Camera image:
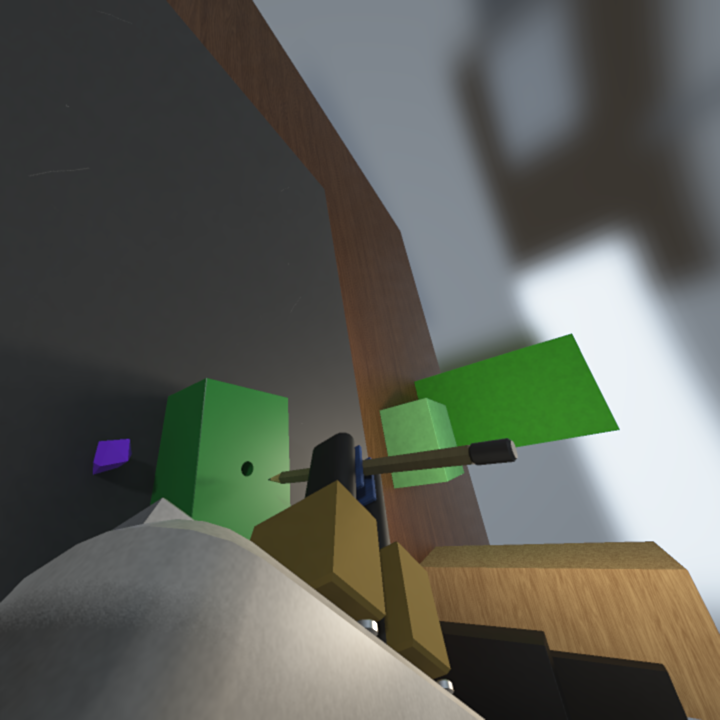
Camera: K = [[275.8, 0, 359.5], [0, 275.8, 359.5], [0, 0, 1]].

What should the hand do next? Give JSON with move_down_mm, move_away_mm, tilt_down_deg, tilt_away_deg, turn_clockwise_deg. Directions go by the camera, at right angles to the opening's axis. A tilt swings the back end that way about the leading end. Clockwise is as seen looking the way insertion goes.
{"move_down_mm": -8.5, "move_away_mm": -5.2, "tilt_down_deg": -2, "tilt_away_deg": 8, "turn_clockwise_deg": 0}
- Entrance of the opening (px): [247, 468]
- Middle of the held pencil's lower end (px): [268, 479]
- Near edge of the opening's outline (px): [241, 469]
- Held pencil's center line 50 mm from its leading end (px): [326, 472]
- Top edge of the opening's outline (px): [246, 461]
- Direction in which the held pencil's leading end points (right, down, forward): [-0.76, 0.32, 0.57]
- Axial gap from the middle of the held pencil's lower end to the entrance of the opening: 11.3 mm
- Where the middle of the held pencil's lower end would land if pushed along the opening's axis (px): [255, 482]
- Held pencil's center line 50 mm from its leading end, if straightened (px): [336, 467]
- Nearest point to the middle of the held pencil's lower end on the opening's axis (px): [260, 465]
